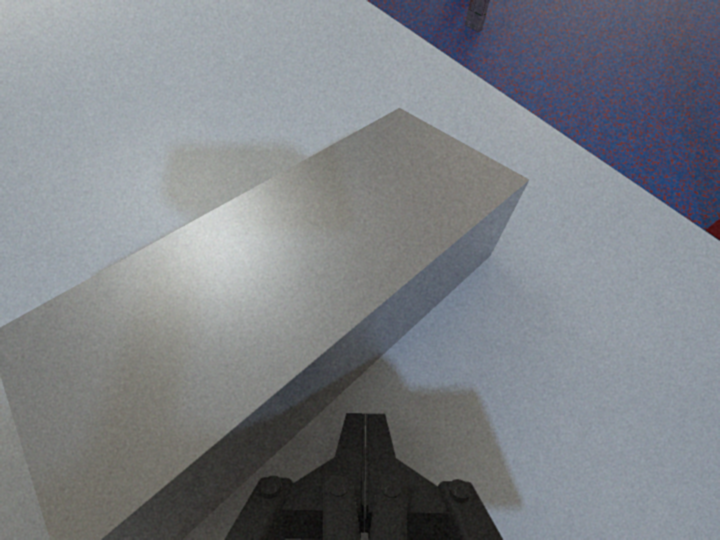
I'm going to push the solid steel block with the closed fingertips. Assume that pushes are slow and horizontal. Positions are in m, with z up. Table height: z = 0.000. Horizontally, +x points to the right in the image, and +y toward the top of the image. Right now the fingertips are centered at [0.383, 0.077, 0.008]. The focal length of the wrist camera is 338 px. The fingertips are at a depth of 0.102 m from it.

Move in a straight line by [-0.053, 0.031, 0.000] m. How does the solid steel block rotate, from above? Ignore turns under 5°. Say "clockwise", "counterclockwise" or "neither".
clockwise

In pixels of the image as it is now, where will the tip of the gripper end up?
[215, 330]
